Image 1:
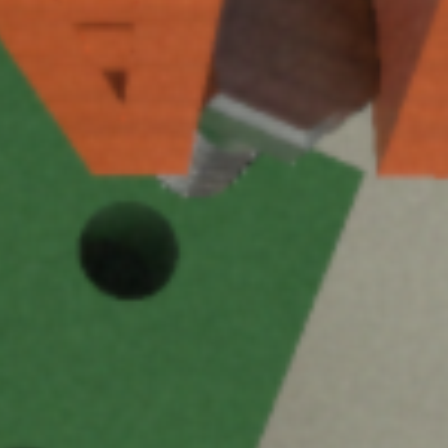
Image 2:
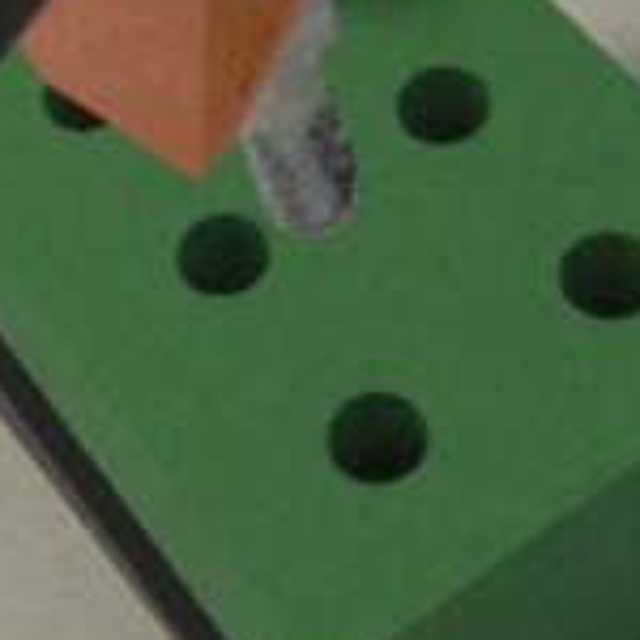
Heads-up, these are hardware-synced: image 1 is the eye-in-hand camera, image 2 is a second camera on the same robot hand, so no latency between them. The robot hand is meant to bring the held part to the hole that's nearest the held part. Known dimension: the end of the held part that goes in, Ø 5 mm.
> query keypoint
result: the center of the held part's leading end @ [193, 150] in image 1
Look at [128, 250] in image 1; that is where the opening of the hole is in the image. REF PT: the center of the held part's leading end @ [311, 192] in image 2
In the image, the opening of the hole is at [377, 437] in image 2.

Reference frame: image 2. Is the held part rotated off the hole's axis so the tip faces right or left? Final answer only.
Right

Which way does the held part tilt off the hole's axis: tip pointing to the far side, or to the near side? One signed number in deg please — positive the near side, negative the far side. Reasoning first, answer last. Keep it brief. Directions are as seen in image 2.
If it were straight, the held part would be seen about 33° from end-on
It's seen about 30° from end-on
Its tail end leans 33 - 30 = 3° to the near side, so its tip points to the far side
Final answer: -3
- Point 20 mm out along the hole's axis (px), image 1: [174, 178]
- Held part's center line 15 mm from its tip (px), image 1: [262, 74]
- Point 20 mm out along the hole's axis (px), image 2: [330, 260]
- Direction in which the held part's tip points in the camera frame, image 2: [0.29, 0.56, 0.78]
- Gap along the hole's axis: 26.7 mm
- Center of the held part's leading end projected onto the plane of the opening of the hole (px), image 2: [377, 437]
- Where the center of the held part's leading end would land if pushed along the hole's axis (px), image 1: [128, 251]
